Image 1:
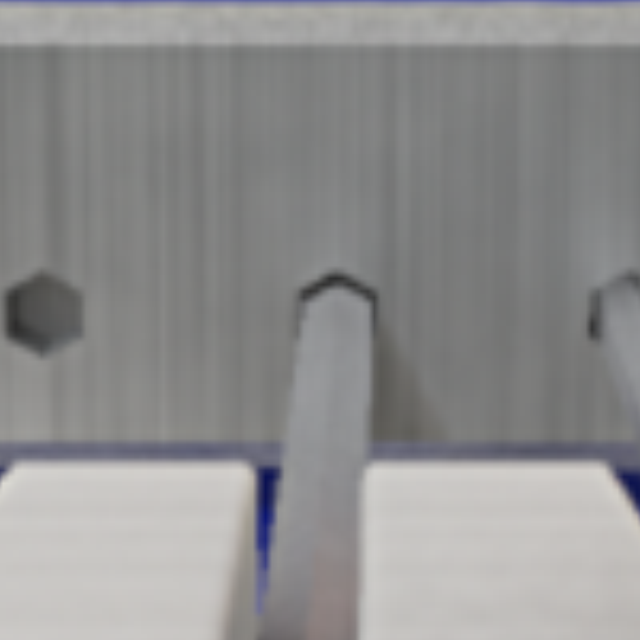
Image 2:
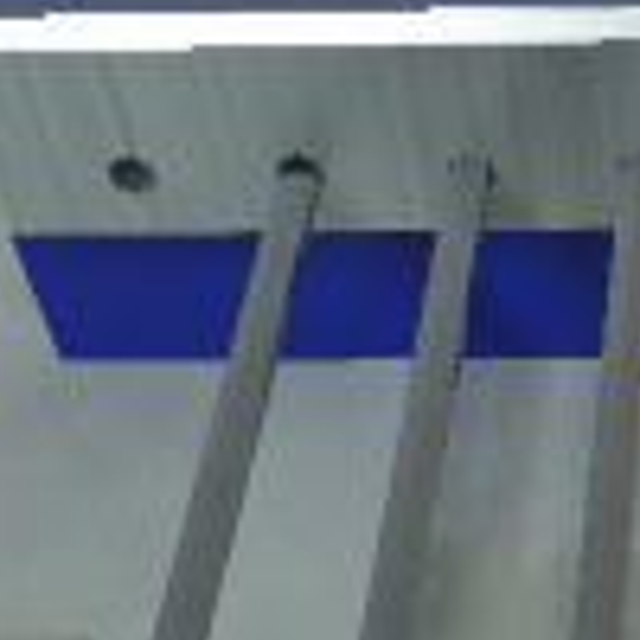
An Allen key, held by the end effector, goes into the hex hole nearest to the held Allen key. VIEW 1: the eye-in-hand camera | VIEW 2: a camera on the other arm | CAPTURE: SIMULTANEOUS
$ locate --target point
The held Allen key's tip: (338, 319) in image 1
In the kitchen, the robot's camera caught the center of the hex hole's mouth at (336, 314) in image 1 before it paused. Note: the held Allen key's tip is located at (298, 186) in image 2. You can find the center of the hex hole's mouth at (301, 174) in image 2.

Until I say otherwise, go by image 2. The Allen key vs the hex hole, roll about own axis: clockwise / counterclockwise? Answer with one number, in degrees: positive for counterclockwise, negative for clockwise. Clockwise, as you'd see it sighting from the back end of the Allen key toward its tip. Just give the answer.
0
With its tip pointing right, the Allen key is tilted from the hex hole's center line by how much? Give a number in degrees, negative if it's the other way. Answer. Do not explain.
0
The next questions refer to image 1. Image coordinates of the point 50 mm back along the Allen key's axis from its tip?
(317, 579)
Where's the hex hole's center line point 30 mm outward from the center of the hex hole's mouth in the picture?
(325, 443)
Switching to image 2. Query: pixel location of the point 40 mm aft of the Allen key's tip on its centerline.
(209, 527)
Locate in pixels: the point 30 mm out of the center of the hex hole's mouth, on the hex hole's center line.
(237, 415)
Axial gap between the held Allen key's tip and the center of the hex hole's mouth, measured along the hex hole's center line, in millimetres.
2 mm
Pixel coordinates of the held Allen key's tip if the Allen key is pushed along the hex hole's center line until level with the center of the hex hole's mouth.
(302, 173)
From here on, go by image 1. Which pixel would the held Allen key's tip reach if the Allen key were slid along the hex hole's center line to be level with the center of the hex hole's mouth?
(338, 313)
